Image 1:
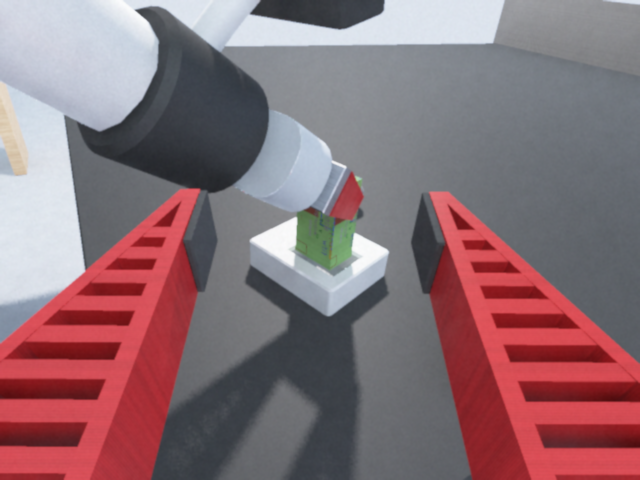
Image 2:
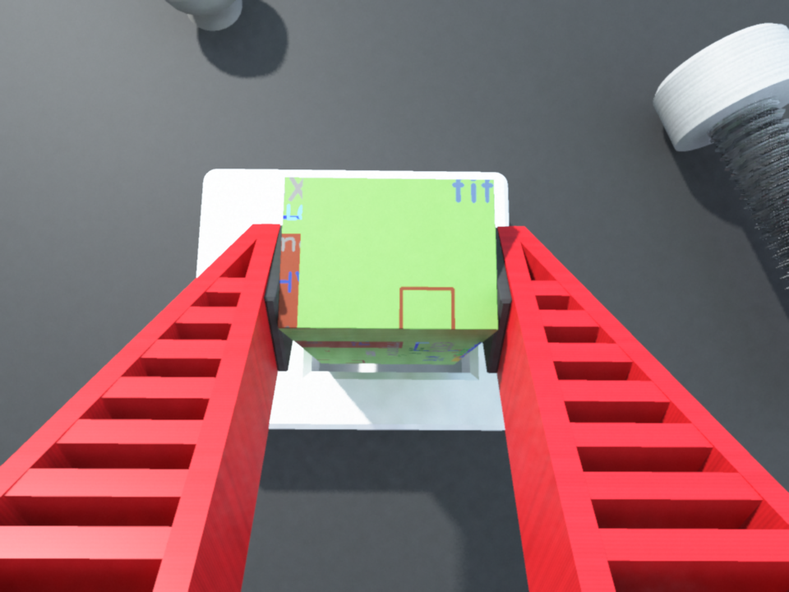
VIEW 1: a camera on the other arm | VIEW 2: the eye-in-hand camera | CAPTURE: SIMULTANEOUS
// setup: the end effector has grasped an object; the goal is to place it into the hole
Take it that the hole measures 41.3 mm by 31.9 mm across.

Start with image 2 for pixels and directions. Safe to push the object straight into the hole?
Yes. It's lined up and straight, so slide it straight in.
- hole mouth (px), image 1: [325, 252]
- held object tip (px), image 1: [323, 253]
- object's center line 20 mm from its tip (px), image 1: [325, 230]
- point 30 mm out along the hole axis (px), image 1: [328, 218]
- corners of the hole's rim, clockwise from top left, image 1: [290, 249], [319, 233], [360, 256], [332, 274]
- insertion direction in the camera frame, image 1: [-0.07, 0.83, 0.55]
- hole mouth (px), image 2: [391, 310]
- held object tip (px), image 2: [388, 316]
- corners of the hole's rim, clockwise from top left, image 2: [314, 250], [468, 252], [471, 372], [310, 371]
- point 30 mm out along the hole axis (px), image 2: [392, 285]
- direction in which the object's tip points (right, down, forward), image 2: [-0.01, 0.20, 0.98]
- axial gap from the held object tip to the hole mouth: 0.1 mm
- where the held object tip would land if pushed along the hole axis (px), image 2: [388, 316]
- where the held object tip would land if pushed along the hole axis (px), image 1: [323, 253]
